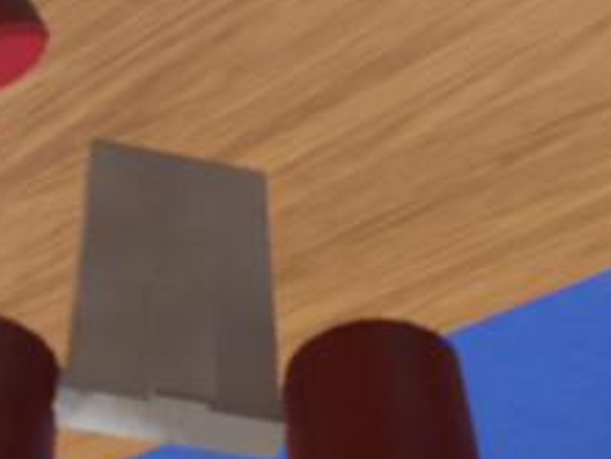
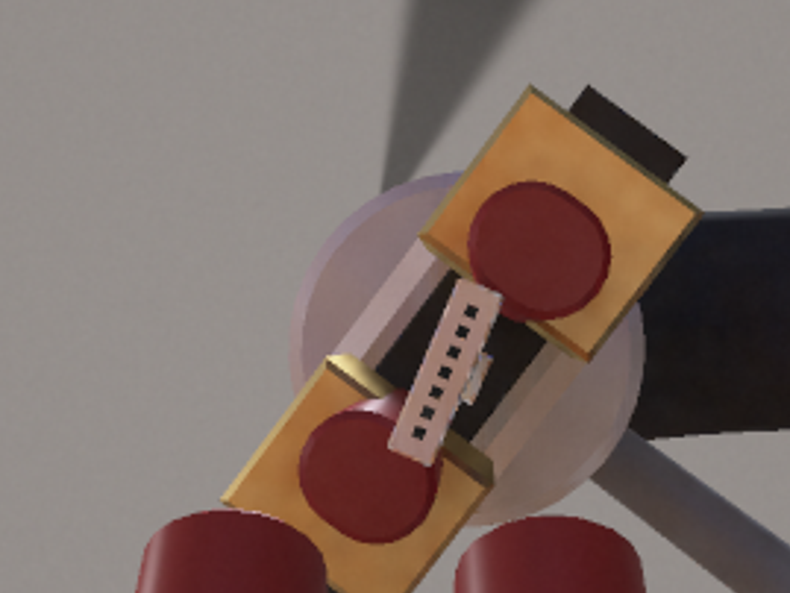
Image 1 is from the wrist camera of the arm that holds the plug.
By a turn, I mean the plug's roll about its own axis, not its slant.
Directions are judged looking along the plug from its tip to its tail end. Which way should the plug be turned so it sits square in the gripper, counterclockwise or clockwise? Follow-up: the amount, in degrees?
clockwise, 14°

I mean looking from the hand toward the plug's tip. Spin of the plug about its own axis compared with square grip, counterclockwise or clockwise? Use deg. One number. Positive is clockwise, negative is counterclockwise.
+14

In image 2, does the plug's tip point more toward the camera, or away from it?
toward

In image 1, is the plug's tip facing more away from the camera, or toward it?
away
